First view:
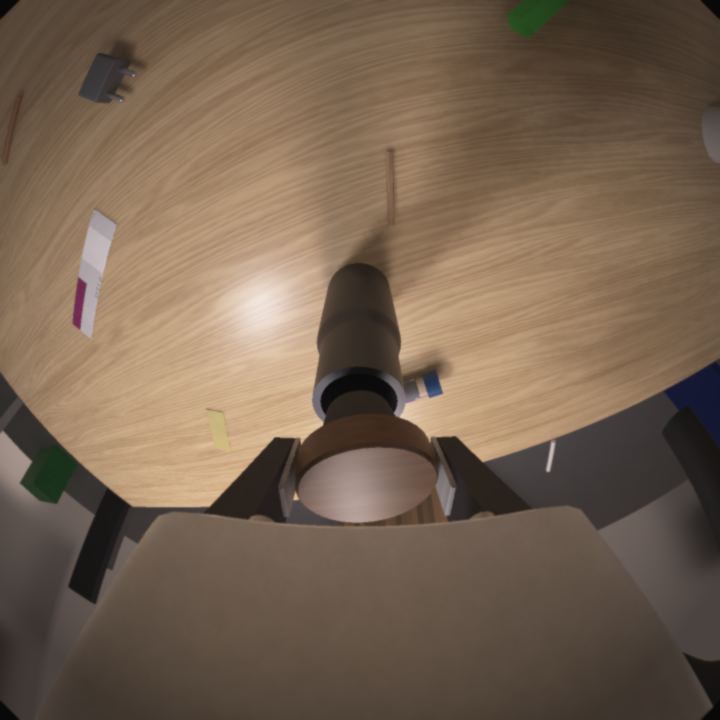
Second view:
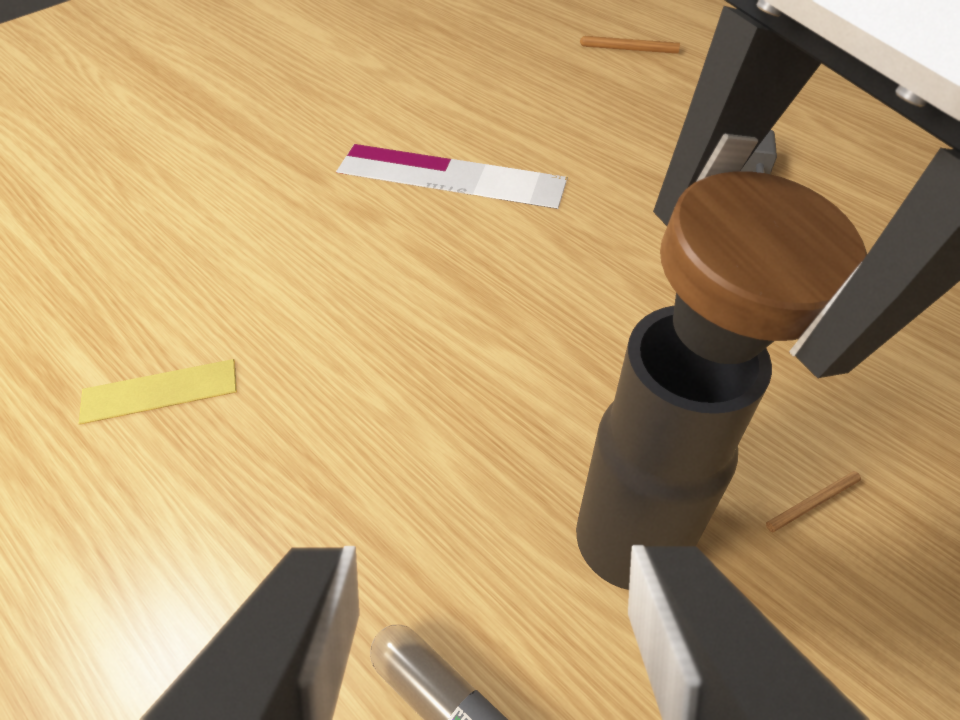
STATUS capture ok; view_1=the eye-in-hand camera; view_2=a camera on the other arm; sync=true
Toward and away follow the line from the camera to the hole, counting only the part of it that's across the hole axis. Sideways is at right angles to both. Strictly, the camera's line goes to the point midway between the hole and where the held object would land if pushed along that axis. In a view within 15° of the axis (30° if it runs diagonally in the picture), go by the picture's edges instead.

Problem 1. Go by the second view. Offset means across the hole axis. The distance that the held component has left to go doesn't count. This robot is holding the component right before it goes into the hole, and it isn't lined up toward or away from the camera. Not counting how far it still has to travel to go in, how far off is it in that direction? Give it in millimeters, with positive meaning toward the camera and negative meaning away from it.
-3 mm

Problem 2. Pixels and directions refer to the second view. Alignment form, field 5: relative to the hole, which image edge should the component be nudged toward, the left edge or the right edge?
Left edge

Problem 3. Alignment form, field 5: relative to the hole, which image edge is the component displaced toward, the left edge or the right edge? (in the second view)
Right edge

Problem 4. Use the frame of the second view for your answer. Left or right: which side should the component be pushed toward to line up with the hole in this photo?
left

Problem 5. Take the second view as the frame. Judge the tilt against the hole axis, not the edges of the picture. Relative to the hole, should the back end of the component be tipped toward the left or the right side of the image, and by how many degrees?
Toward the left side, 6 degrees

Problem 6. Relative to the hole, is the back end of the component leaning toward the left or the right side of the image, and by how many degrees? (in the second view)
Toward the right side, 6 degrees

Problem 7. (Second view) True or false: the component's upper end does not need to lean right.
true
